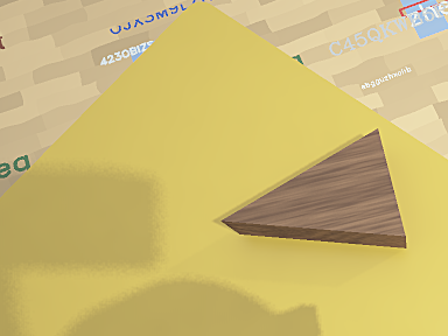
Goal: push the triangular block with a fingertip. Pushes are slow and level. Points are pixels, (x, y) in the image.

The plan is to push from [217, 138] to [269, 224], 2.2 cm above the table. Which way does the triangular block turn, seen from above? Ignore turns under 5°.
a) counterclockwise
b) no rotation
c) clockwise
a
